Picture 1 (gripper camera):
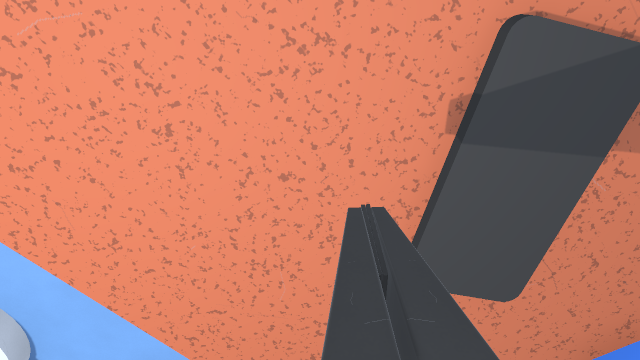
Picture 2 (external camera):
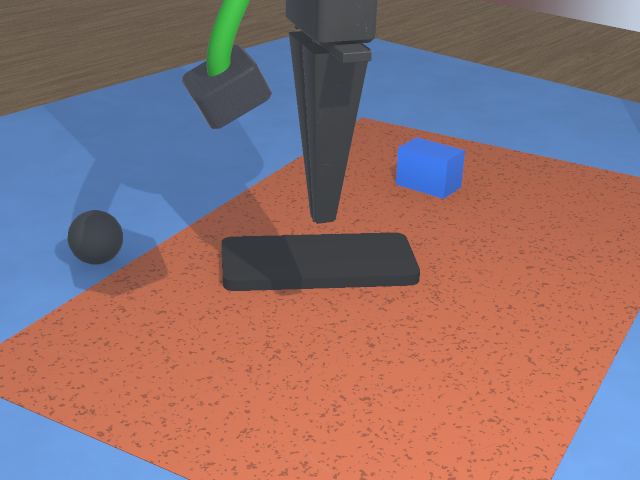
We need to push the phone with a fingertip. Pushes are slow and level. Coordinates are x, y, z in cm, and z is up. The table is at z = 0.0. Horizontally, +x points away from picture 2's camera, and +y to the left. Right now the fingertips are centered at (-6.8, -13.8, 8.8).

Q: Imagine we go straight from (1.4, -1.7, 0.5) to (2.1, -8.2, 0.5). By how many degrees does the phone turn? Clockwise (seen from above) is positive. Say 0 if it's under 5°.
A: 0
